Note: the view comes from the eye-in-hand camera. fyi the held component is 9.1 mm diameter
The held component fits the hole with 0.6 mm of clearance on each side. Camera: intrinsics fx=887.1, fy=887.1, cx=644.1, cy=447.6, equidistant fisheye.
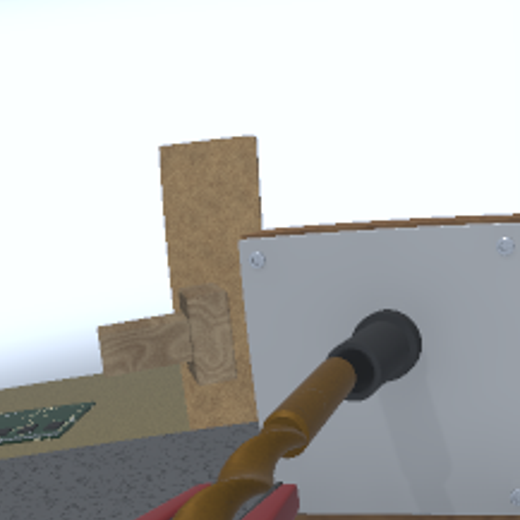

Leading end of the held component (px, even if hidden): (337, 376)
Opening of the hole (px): (352, 372)
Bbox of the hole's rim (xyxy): [331, 350, 373, 393]
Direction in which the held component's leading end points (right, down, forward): [-0.11, -0.32, 0.94]
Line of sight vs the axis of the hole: 24°
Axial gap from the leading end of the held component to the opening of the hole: 4.7 mm
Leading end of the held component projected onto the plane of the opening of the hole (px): (343, 370)
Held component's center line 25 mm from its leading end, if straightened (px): (296, 408)
